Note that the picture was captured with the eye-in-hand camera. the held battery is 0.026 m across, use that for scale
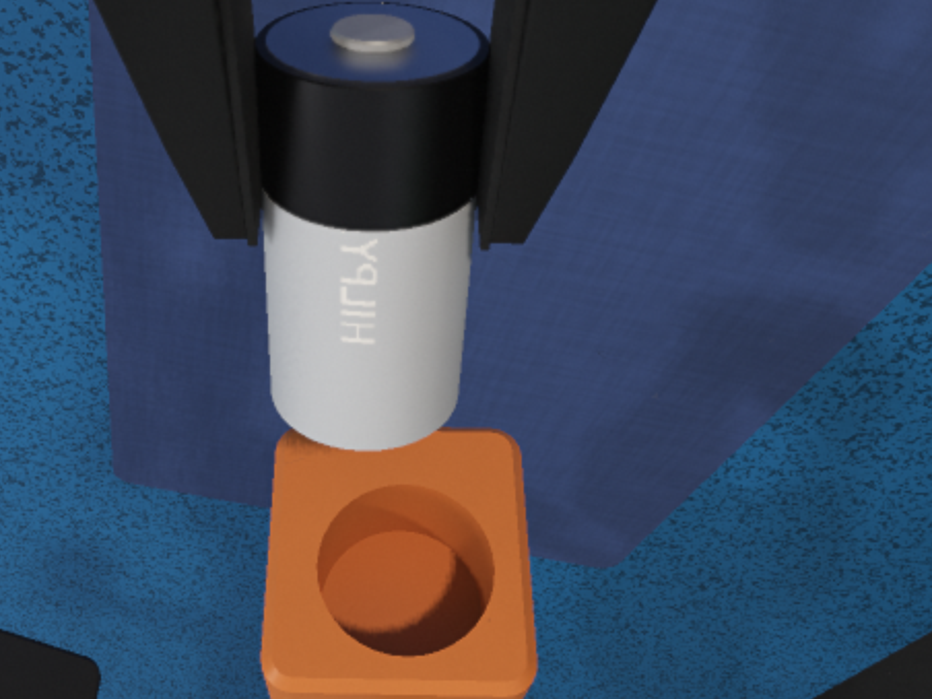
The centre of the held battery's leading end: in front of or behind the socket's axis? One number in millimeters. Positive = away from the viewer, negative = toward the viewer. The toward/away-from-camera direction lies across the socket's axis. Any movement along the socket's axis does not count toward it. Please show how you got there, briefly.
Tip at x=364, y=388, socket at x=405, y=566
Gap along the axis ≈ 33.3 mm
Pushed straight in, it lands at x=363, y=487
Its miss has a component of 75.9 px away from the viewer
Scale that way ≈ 5.78 px/mm
Offset = 75.9 / 5.78 = 13.1 mm
Answer: 13.1
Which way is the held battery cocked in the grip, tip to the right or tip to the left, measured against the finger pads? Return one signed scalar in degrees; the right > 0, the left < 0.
0
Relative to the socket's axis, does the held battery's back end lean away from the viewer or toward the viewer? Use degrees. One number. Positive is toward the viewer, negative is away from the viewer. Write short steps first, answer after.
Tip at x=364, y=388
50 mm back along its center line: x=372, y=39
If it were straight, that would be at x=368, y=132
The difference has a component of 115.6 px away from the viewer
At about 6.76 px/mm, that's 115.6 / 6.76 = 17.1 mm
Its back end leans asin(17.1 / 50) = 20° that way, so its tip points toward the viewer
Answer: -20
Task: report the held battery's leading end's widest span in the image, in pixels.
186
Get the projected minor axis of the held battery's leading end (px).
120
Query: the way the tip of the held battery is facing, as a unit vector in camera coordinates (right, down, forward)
[-0.02, 0.80, 0.59]
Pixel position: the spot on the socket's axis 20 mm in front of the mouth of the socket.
x=411, y=517
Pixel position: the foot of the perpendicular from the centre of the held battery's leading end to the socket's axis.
x=416, y=477
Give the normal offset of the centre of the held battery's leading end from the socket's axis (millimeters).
15.2
